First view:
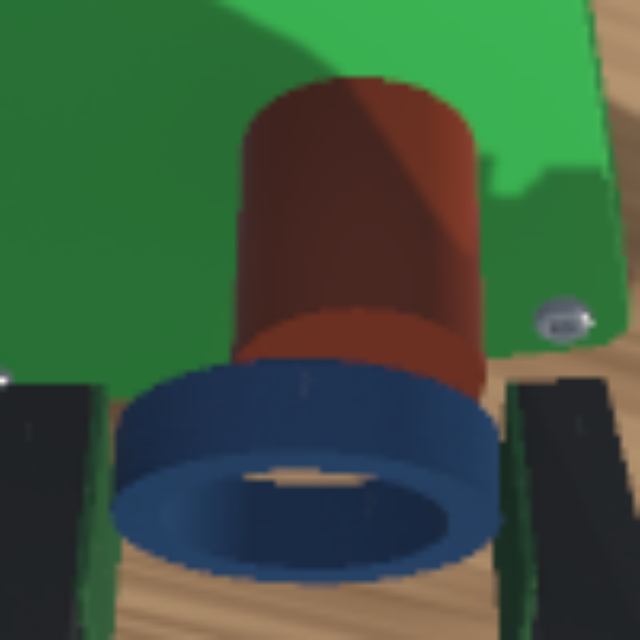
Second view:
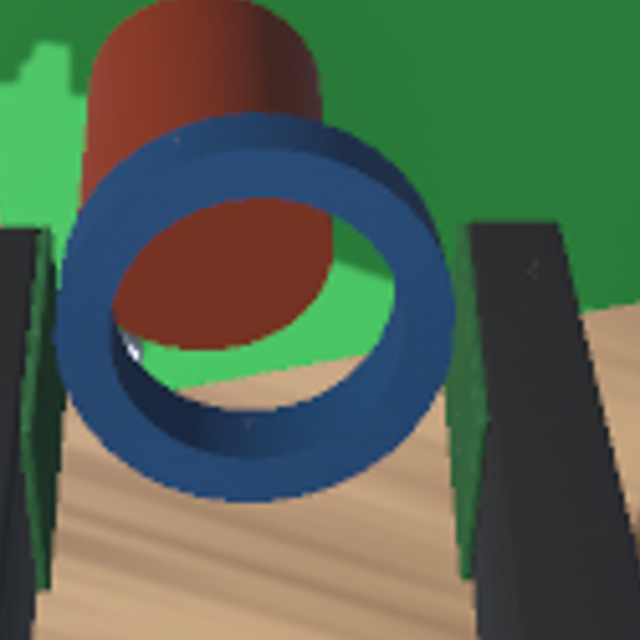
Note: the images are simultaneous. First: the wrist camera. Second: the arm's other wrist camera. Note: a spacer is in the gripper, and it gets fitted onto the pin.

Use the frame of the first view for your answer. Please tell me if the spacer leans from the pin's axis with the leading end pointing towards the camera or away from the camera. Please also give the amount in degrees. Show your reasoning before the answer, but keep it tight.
If it were straight, the spacer would be seen about 58° from end-on
It's seen about 68° from end-on
Its rear end leans 68 - 58 = 10° away from the camera, so its leading end points towards the camera
Final answer: Towards, 10°
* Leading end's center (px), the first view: (309, 434)
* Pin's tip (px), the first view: (358, 383)
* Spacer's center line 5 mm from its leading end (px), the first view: (307, 505)
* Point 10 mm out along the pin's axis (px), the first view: (358, 512)
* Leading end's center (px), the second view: (254, 287)
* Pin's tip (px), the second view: (205, 251)
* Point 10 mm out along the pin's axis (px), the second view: (205, 345)
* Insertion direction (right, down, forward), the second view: [-0.10, -0.51, 0.85]
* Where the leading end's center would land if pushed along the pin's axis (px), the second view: (253, 250)
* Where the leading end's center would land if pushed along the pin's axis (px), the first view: (310, 382)
